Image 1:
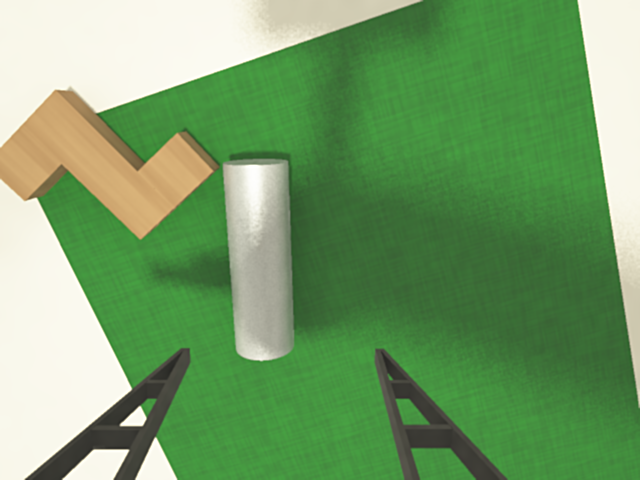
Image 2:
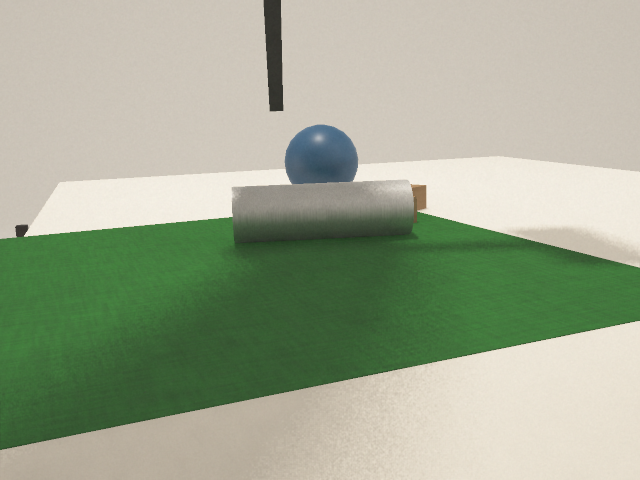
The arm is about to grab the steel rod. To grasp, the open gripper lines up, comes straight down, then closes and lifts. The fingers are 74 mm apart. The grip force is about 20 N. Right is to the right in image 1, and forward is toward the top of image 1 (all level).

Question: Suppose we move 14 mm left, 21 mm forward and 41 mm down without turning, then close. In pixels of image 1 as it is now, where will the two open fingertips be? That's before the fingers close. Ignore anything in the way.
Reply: (178, 272) and (335, 273)

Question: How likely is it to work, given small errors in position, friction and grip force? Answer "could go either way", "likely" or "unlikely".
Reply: unlikely

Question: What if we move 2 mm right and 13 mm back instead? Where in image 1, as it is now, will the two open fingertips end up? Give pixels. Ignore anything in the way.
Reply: (198, 382) and (379, 382)

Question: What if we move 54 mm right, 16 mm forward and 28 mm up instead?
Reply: (326, 352) and (545, 352)

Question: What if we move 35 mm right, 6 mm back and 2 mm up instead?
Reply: (277, 370) and (460, 370)

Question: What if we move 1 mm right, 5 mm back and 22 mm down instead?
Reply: (206, 340) and (370, 340)
